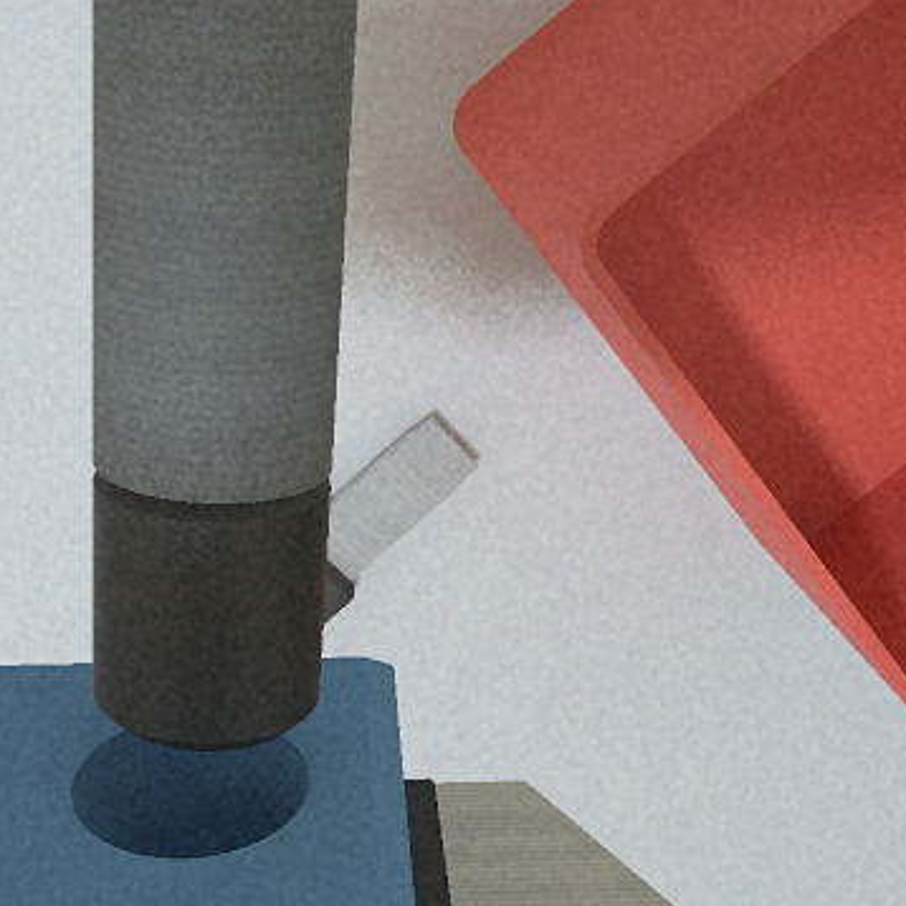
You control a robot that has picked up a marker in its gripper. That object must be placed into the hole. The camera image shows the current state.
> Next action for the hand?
Swing the marker's rear end 5° to the left and 6° nearer to the camera, pivoting on its leading end. Move the marker 1.1 mm to the left and 2.3 mm nearer to the camera. Then push it straight in.
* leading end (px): (206, 706)
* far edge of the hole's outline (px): (186, 715)
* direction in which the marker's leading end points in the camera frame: [-0.05, 0.93, 0.37]
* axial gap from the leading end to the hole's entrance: 3.2 mm
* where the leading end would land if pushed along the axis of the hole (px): (209, 755)
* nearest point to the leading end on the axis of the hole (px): (187, 732)
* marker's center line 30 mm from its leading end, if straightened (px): (170, 149)
